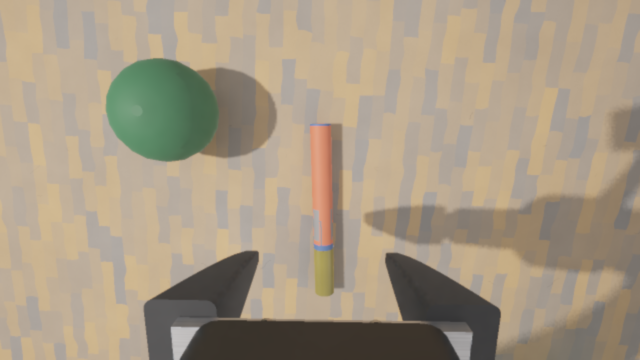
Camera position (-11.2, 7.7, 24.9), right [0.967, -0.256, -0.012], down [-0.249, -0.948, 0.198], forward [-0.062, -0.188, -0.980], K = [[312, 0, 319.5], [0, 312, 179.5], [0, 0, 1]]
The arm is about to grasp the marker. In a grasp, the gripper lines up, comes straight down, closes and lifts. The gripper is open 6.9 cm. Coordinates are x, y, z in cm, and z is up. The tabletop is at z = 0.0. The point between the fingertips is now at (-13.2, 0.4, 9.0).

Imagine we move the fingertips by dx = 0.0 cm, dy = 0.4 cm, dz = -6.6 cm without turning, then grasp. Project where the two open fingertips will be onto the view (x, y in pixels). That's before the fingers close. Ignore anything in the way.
(275, 212) and (367, 214)

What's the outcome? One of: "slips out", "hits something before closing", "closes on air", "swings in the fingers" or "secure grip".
closes on air

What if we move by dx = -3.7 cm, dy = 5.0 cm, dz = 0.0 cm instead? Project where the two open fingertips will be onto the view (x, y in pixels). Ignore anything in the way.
(163, 187) and (294, 189)

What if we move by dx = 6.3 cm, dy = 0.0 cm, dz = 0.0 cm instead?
(372, 228) and (501, 230)

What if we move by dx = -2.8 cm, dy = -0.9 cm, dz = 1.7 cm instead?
(204, 300) and (341, 302)

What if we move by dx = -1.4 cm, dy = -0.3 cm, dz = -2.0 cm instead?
(246, 251) and (358, 253)

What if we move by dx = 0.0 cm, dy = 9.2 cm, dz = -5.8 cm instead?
(236, 96) and (339, 97)

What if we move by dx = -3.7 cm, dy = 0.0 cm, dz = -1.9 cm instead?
(208, 256) and (320, 258)

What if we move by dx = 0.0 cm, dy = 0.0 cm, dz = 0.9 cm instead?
(255, 263) and (388, 266)
